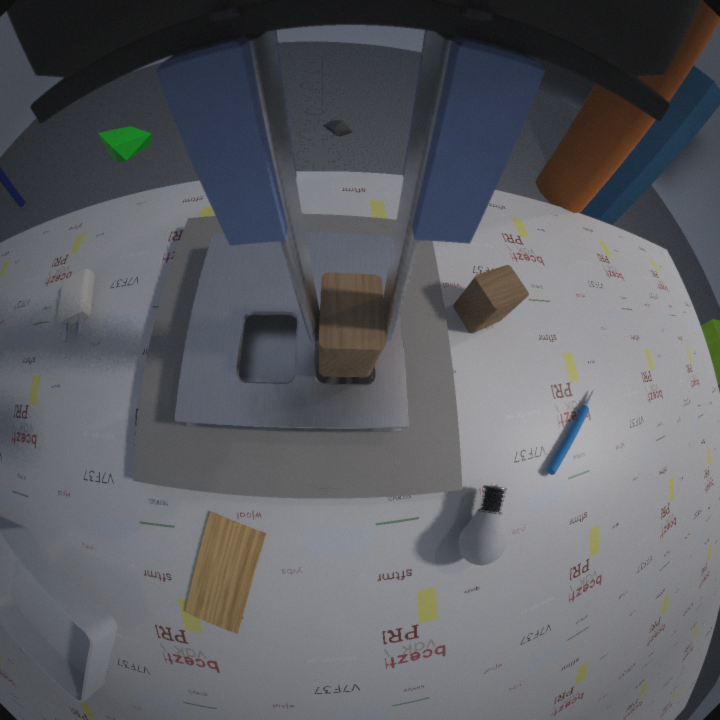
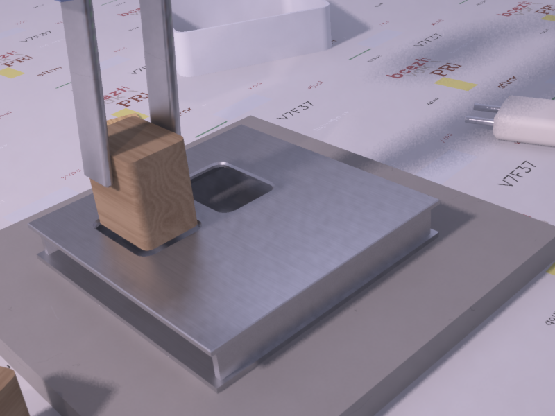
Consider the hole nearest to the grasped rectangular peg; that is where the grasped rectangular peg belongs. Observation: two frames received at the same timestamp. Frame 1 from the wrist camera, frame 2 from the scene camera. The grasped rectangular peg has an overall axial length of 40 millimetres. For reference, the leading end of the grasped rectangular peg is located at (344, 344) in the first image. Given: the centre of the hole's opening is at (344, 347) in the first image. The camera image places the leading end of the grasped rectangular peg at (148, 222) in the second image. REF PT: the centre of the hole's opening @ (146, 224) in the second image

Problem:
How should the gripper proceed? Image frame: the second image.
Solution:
It's lined up and straight, so guide it straight in.
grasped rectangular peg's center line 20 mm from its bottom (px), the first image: (348, 328)
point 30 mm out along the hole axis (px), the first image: (349, 323)
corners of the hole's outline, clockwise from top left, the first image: (317, 313), (371, 315), (373, 383), (315, 382)
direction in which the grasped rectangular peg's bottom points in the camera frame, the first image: [-0.13, 0.33, 0.93]
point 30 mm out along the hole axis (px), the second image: (134, 163)
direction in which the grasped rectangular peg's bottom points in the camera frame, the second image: [0.09, 0.85, 0.51]
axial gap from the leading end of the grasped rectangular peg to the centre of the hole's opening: 1.6 mm
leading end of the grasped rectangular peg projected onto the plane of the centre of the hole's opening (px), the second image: (148, 225)
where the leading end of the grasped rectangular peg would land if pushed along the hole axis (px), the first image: (344, 345)

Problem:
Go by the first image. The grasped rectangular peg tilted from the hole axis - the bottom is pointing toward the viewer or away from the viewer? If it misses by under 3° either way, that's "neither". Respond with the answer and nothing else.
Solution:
neither
